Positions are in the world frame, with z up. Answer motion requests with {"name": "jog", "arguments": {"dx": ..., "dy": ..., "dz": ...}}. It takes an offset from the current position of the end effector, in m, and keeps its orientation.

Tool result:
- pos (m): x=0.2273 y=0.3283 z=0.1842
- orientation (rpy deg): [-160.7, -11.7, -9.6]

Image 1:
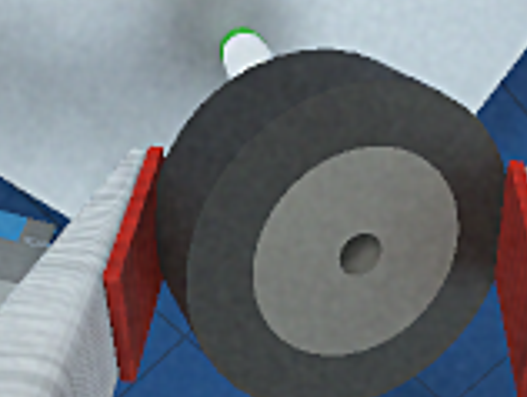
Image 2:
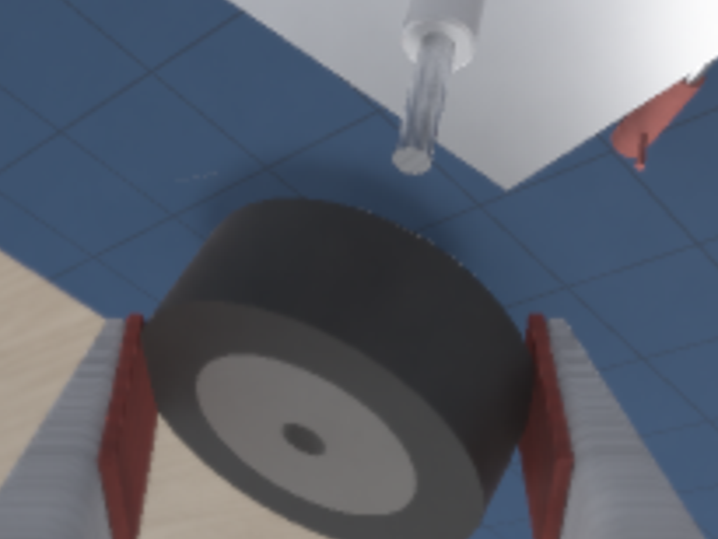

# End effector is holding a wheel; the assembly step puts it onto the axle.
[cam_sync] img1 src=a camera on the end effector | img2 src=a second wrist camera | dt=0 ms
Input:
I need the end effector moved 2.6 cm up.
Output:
{"name": "jog", "arguments": {"dx": 0.0000, "dy": 0.0000, "dz": 0.0260}}
